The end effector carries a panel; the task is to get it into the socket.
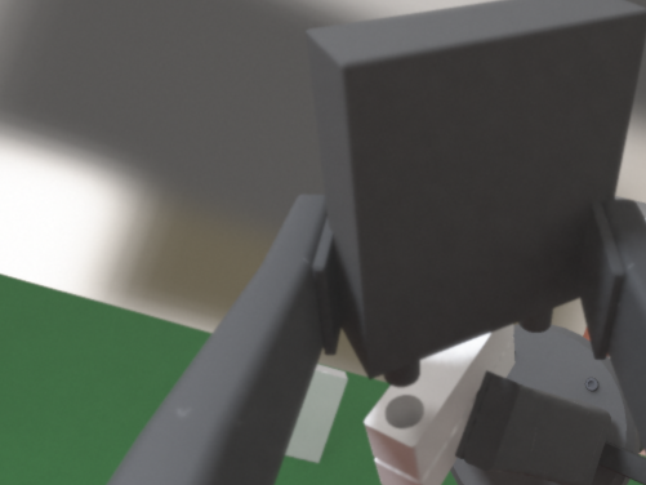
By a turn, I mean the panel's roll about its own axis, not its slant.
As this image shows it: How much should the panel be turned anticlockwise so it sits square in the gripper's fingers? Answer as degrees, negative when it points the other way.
-29

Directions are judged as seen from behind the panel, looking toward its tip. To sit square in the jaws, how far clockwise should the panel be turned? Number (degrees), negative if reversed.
29

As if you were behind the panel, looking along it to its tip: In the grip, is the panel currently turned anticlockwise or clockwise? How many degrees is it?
Anticlockwise, 29 degrees

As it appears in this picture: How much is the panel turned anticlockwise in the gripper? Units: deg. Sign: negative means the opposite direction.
29
